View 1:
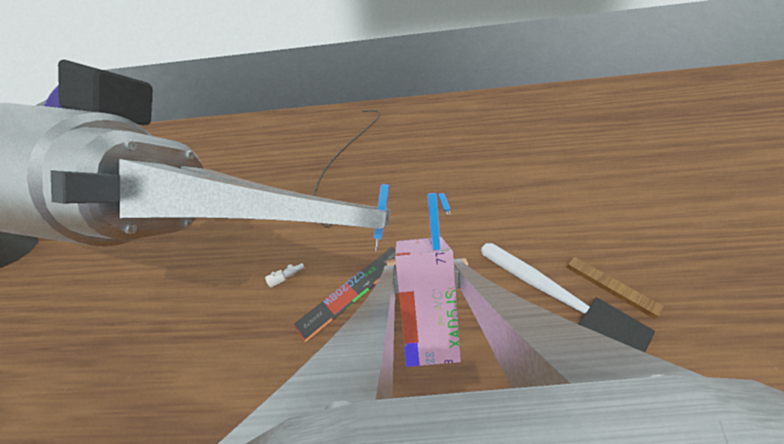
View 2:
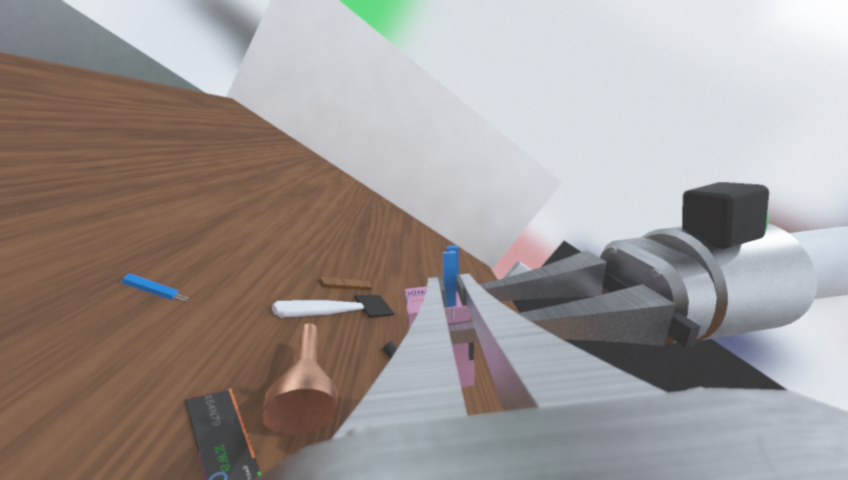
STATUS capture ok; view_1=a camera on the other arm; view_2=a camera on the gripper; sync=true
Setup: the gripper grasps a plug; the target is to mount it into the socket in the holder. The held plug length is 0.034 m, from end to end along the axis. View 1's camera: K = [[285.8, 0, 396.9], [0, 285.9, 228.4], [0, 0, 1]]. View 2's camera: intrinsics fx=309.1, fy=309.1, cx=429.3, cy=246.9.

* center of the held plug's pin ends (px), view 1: [376, 250]
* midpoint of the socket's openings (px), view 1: [432, 242]
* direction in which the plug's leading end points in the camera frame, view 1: [-0.15, 0.96, 0.23]
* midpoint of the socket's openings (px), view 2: [425, 292]
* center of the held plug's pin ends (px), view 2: [450, 319]
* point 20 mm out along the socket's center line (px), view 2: [423, 261]
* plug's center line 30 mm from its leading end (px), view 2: [449, 259]
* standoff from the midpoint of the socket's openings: 0.4 mm
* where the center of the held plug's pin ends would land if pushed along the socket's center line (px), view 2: [450, 319]
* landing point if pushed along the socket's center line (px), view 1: [376, 251]
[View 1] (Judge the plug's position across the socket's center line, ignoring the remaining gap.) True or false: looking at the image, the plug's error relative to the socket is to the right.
False
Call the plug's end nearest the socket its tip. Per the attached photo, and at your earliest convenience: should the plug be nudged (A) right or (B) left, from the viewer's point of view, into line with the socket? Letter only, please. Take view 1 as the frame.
A
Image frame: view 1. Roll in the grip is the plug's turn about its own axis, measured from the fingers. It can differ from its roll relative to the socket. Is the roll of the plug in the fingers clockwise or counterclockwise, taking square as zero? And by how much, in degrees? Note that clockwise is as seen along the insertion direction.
Can't tell exactly from this view: probably between 21° clockwise and 18° counterclockwise. A closer look or another angle would help.
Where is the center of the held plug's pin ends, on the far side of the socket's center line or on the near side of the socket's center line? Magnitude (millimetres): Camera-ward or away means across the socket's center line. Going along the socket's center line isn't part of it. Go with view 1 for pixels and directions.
near side, 8.5 mm
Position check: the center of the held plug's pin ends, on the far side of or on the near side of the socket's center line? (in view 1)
near side
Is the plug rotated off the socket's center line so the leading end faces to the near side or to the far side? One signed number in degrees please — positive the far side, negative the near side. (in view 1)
4
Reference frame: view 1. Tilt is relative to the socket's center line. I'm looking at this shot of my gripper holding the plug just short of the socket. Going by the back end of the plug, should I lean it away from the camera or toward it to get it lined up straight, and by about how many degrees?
Away from the camera, 4°
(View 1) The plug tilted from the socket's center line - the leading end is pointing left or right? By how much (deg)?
left, 14°
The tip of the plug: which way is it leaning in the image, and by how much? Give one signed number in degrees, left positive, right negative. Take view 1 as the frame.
14°
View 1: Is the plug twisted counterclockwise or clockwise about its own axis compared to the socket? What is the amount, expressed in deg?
Hard to tell from this view: somewhere between 12° clockwise and 27° counterclockwise. A closer look or another angle would help.
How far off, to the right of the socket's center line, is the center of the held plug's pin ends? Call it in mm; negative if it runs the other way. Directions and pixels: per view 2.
12.2
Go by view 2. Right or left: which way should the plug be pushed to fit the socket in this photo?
It should be pushed to the left.
